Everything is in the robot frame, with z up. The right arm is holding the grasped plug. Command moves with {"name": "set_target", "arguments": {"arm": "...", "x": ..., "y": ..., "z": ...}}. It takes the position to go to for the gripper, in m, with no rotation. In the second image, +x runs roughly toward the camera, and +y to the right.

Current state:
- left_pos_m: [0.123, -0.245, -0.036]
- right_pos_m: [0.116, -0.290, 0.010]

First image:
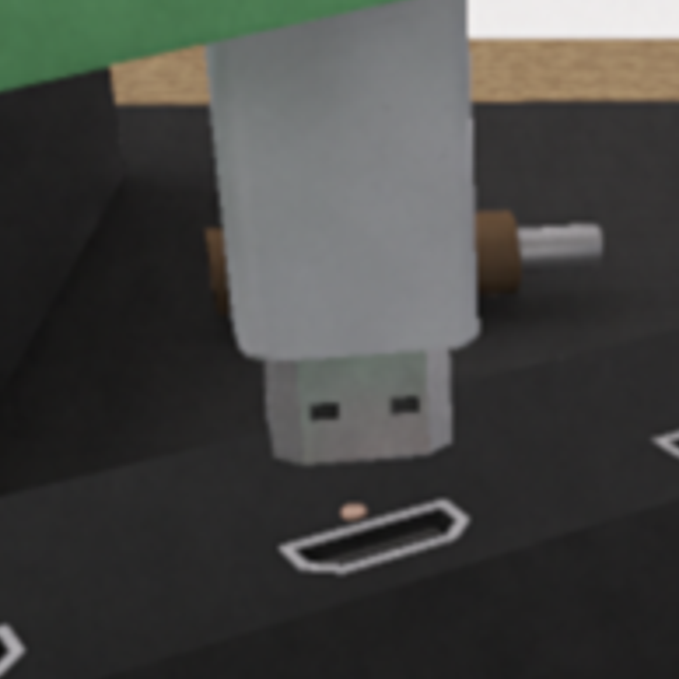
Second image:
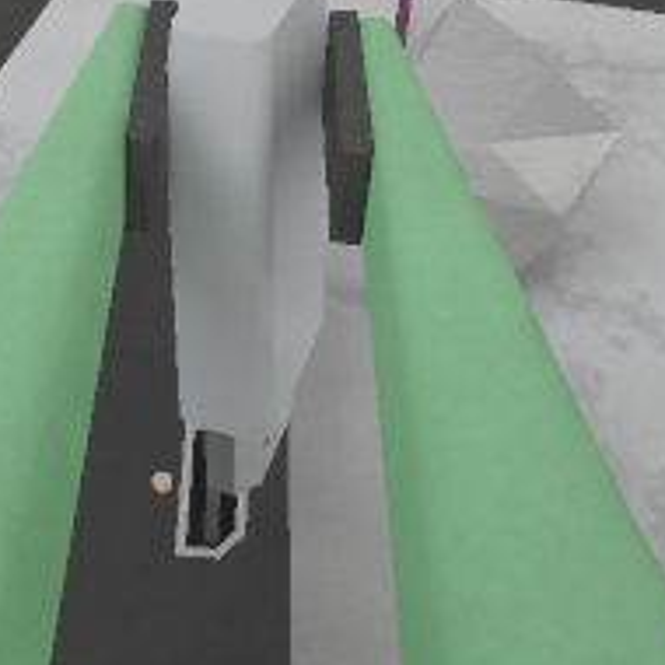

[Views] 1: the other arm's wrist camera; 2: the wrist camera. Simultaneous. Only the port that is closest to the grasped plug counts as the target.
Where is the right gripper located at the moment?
[0.116, -0.290, 0.010]
